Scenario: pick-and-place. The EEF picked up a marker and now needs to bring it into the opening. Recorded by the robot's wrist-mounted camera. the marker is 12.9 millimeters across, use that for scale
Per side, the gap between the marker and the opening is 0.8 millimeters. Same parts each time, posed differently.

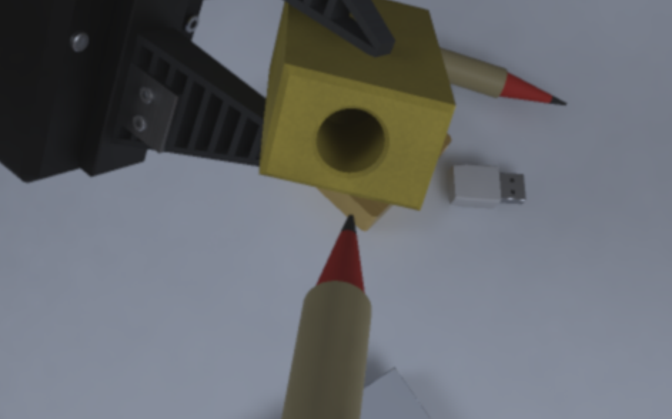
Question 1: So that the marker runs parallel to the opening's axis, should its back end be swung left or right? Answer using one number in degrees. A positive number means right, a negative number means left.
7

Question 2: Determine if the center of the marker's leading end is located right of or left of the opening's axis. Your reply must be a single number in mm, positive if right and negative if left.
-1

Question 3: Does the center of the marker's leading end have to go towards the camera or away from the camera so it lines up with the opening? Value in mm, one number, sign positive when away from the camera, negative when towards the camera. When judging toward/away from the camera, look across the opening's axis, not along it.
-11

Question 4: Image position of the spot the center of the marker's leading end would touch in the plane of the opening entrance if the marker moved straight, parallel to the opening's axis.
(349, 191)

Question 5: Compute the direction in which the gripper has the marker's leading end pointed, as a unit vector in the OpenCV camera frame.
[0.10, -0.68, 0.73]

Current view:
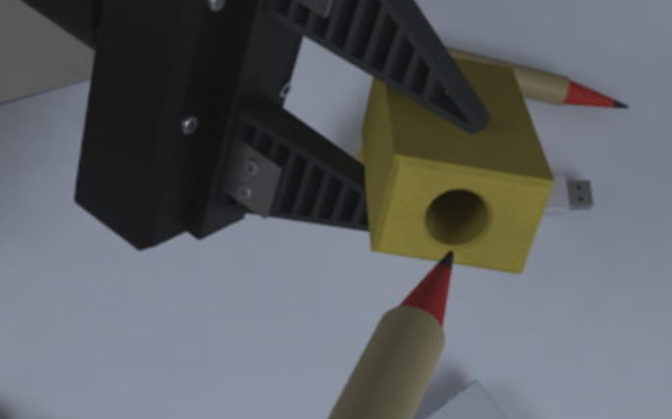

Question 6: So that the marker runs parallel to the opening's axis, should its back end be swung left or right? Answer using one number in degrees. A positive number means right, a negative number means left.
19

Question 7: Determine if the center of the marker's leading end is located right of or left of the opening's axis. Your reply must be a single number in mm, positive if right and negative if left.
-3

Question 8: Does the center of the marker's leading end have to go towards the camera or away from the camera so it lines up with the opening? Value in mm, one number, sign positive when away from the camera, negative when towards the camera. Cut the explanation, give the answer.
5

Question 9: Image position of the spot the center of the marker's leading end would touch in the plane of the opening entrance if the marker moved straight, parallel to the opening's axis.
(441, 202)

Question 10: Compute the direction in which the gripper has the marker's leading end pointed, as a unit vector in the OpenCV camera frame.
[0.33, -0.59, 0.73]

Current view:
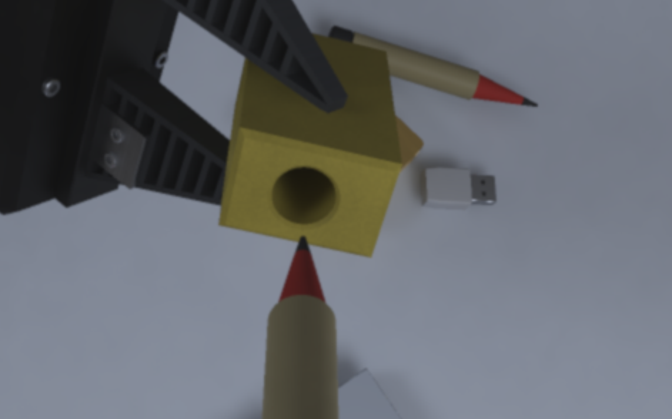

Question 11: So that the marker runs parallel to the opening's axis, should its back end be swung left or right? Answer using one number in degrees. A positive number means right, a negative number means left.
0

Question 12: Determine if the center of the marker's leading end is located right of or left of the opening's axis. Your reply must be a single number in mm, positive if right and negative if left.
0

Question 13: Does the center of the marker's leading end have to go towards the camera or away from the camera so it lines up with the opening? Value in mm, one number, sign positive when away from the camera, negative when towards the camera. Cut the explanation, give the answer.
0

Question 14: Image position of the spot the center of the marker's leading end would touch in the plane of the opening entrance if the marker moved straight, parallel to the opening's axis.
(303, 198)

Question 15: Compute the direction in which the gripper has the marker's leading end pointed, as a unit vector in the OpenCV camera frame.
[-0.01, -0.63, 0.77]

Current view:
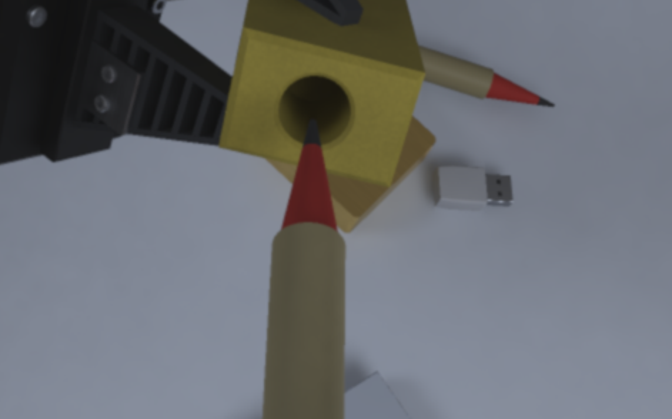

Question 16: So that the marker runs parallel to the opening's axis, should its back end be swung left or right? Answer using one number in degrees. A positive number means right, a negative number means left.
1

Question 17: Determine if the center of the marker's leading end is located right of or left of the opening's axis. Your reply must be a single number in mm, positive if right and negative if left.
0

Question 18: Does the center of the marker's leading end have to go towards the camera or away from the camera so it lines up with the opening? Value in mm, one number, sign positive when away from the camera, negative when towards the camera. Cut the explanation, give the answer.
2

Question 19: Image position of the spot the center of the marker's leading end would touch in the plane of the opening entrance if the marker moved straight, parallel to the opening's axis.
(312, 104)

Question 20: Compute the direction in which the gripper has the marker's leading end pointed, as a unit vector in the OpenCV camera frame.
[0.02, -0.85, 0.53]

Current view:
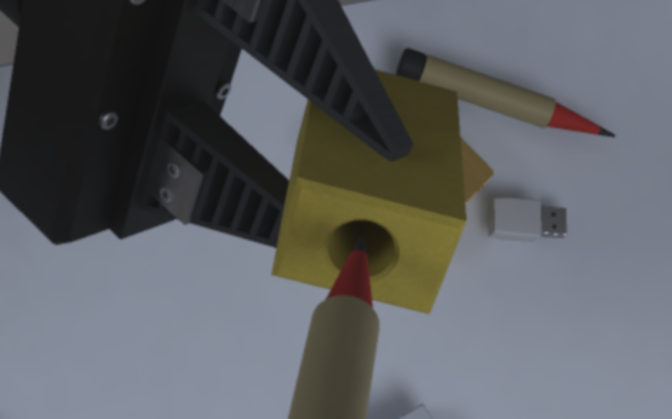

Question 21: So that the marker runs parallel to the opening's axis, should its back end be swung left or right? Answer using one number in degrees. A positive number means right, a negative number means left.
4

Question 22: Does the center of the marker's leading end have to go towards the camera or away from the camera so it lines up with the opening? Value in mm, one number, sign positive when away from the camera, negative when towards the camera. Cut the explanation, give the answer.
4

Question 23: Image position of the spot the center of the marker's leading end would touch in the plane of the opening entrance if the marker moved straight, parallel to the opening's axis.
(362, 236)

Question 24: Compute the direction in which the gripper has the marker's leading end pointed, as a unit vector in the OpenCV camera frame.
[0.13, -0.63, 0.76]

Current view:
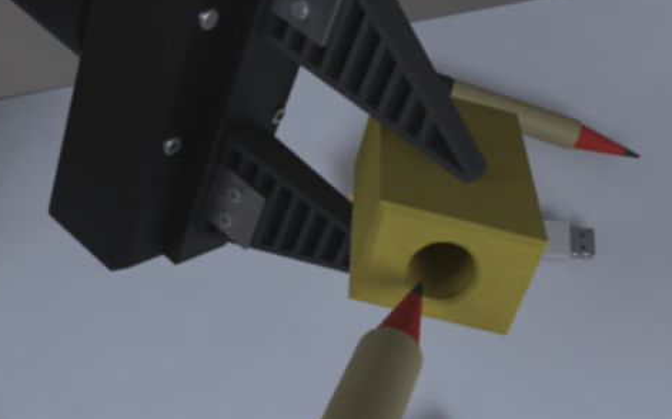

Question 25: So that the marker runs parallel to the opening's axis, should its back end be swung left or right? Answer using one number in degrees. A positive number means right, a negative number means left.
12

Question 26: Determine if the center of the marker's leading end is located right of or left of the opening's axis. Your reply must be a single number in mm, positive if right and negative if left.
-5

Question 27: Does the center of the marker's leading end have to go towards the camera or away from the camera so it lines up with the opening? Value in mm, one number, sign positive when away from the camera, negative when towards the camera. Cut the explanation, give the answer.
-2

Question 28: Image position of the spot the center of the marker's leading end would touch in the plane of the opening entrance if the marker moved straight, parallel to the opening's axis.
(420, 284)

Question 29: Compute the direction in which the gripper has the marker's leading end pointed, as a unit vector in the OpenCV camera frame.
[0.27, -0.53, 0.81]

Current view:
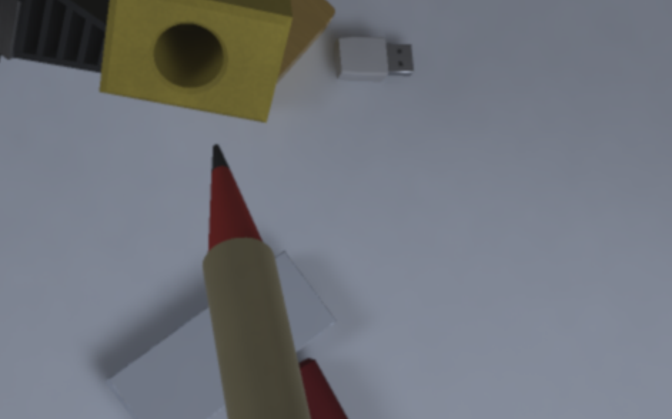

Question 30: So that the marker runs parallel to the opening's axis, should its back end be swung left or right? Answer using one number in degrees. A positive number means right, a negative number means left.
-8

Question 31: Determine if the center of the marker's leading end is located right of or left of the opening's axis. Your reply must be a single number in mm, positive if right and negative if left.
6

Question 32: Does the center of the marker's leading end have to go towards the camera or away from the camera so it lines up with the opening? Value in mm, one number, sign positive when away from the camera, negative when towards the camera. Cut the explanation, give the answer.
-5

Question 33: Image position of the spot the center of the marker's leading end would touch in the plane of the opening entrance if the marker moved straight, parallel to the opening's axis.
(215, 80)

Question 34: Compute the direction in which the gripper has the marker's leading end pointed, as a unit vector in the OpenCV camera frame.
[-0.19, -0.81, 0.56]

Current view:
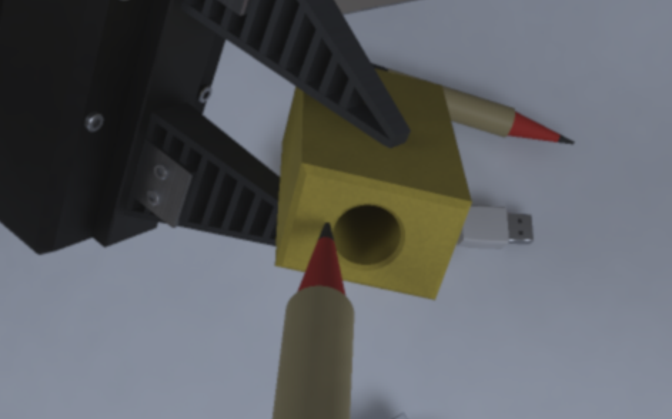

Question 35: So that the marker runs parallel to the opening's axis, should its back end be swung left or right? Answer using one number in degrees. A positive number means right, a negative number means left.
3

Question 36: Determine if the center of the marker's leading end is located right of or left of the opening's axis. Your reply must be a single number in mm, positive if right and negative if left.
-8

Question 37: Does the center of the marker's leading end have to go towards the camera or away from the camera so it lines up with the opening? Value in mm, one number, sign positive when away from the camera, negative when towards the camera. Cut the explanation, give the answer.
4

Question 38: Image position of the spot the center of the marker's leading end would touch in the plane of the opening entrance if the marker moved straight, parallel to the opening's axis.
(327, 224)

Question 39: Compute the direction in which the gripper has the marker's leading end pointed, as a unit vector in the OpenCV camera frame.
[0.05, -0.66, 0.75]
